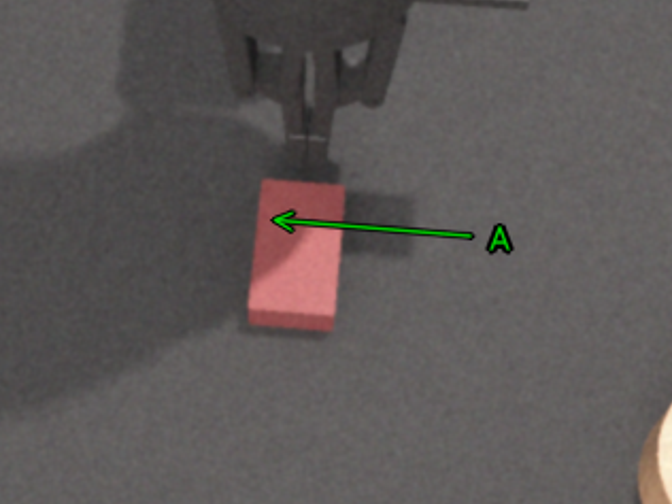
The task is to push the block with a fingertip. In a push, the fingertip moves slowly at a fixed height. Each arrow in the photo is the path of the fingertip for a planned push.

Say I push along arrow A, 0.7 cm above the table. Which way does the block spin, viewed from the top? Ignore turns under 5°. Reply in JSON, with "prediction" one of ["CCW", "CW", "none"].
{"prediction": "CCW"}
